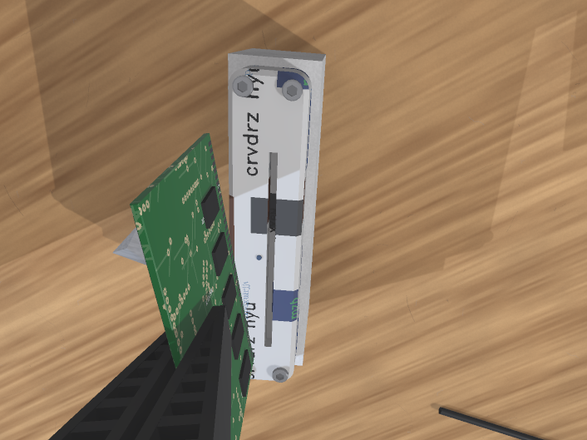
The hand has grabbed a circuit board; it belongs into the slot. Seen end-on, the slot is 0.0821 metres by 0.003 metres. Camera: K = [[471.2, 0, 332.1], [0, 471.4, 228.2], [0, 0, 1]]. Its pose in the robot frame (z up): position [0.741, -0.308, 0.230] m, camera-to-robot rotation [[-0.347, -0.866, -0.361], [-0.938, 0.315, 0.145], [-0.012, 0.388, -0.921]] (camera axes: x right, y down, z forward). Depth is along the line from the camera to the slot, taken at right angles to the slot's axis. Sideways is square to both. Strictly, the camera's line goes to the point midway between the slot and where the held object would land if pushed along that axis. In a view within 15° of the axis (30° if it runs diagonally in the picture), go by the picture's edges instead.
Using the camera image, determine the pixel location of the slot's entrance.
(270, 258)

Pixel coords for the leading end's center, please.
(231, 257)

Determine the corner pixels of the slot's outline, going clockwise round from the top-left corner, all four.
(269, 153), (277, 154), (271, 346), (264, 345)

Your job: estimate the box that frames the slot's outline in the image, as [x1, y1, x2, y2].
[264, 153, 277, 346]

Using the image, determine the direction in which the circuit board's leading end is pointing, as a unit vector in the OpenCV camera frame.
[-0.04, -0.39, 0.92]

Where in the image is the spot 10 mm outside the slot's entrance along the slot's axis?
(266, 270)

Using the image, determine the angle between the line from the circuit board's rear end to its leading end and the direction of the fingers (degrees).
4

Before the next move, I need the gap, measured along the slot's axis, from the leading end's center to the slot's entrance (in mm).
24.7

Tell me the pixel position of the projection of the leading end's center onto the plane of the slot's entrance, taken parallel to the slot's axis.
(245, 227)

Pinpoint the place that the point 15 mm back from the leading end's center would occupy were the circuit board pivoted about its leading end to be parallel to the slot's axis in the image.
(220, 280)

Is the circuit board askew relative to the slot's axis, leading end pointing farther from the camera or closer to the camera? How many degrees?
1 degree farther

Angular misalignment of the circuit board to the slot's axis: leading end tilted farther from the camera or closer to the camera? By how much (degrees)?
1 degree farther

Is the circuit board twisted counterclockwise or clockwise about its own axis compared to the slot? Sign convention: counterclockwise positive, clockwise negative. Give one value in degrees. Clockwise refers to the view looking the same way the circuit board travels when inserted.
10

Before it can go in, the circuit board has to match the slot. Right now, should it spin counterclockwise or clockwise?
clockwise

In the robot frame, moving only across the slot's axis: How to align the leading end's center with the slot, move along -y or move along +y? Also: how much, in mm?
3.7 mm -y

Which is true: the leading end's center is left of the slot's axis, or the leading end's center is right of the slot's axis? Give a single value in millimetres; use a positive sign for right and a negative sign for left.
-12.7

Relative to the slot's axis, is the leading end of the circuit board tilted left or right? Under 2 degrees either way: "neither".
left

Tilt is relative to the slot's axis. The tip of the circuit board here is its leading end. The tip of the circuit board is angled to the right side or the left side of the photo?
It is angled to the left side.

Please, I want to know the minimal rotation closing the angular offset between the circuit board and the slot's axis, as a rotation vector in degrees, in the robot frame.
[-3, 1, 0]

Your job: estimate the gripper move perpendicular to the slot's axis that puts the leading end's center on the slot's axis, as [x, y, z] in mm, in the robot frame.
[-14.7, -3.7, 0.0]

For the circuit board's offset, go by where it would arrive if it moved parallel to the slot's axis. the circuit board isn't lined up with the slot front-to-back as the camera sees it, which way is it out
forward, toward the camera

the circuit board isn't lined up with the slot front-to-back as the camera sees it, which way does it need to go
back, away from the camera

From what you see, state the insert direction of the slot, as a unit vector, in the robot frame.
[0.00, 0.00, -1.00]

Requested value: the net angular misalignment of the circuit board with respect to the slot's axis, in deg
3
